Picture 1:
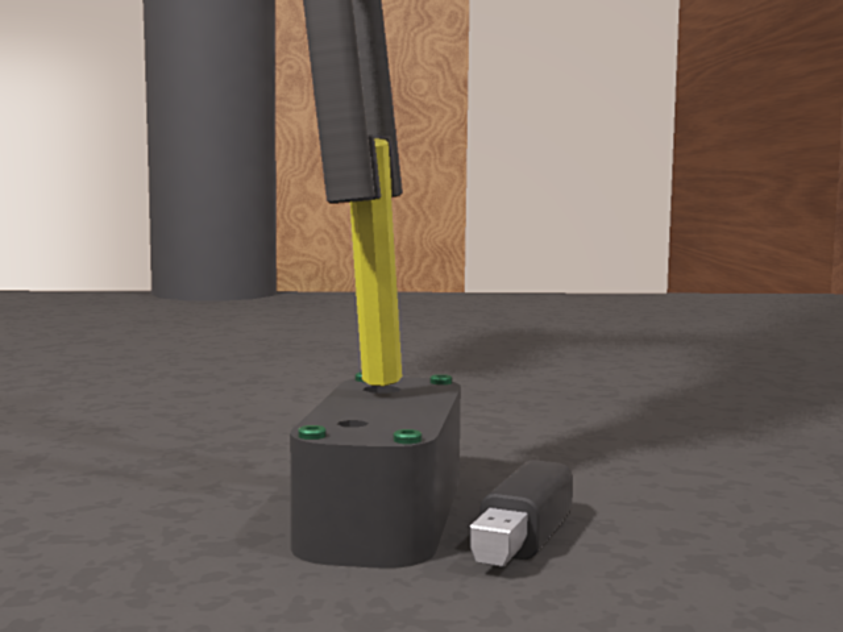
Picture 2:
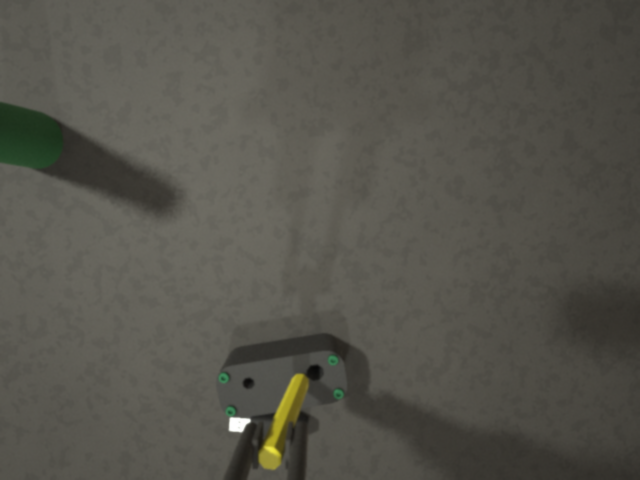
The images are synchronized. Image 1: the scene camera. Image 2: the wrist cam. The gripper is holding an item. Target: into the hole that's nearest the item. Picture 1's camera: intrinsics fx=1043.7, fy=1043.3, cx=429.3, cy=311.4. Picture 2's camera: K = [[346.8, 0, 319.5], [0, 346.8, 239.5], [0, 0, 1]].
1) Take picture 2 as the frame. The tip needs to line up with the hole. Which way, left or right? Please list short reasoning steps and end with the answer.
Tip at [300, 381], hole at [315, 372]
Gap along the axis ≈ 3.8 mm
Pushed straight in, it lands at [301, 377]
Its miss has a component of 14.0 px left
Scale that way ≈ 1.85 px/mm
Offset = 14.0 / 1.85 = 7.6 mm
Answer: right
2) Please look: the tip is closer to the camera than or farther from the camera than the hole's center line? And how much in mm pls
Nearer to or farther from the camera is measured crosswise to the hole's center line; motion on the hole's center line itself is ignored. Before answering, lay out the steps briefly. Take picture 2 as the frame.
Picture 2: tip at [300, 381], hole at [315, 372]
Picture 1: tip at [382, 380], hole at [381, 389]
Let g be the gap along the axis, d the offset away from picture 2's camera, and s the offset to the right in picture 2
s ≈ -7.6 mm
In picture 2 it looks 4.2 mm out along the axis: 0.47 g + 0.88 d + 0.04 s = 4.2
In picture 1 it looks 2.1 mm out along the axis: 0.98 g - 0.07 d + 0.19 s = 2.1
Solving: g = 3.8 mm, d = 3.1 mm
Answer: 3.1 mm farther
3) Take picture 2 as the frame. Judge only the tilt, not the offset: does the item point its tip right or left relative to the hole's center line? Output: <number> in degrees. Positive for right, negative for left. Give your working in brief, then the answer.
Tip at [300, 381]
50 mm back along its center line: [274, 446]
If it were straight, that would be at [296, 448]
The difference has a component of 22.1 px left
At about 2.58 px/mm, that's 22.1 / 2.58 = 8.6 mm
Its tail end leans asin(8.6 / 50) = 10° that way, so its tip points right
Answer: 10
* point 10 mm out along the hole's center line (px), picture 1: [381, 349]
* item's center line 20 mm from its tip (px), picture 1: [377, 300]
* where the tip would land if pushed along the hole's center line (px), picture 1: [382, 396]
